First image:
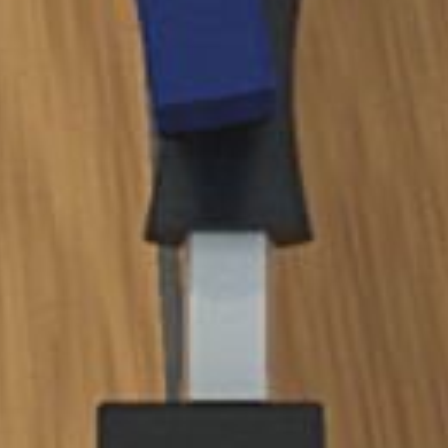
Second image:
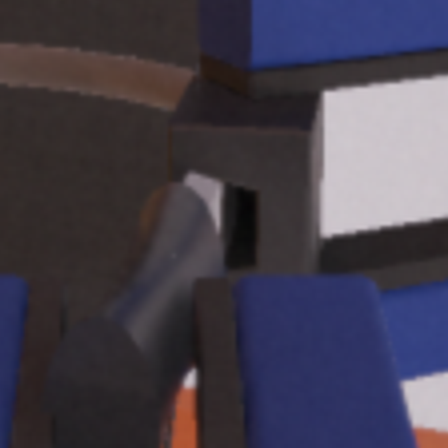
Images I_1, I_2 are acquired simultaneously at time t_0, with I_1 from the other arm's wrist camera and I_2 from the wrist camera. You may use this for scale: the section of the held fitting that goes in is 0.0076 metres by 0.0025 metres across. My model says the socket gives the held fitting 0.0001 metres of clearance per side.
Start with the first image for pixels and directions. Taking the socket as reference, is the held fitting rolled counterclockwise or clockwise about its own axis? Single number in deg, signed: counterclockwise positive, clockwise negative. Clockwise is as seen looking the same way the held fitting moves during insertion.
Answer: 0

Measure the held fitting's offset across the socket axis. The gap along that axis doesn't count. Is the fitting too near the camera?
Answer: No

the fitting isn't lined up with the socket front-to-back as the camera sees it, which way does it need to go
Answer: forward, toward the camera

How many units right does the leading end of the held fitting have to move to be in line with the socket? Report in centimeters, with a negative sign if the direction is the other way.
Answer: -0.1
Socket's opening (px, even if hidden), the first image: (211, 413)
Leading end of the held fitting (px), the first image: (227, 403)
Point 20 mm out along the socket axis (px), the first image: (210, 174)
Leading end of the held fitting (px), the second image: (205, 216)
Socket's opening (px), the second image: (238, 228)
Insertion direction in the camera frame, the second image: [0.20, -0.18, 0.96]
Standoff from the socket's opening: 0.1 cm
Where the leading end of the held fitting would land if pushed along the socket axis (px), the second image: (207, 211)
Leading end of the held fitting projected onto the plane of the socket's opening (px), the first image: (227, 419)

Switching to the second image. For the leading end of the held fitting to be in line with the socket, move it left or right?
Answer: Right

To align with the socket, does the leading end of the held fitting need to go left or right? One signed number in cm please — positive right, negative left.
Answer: 0.3
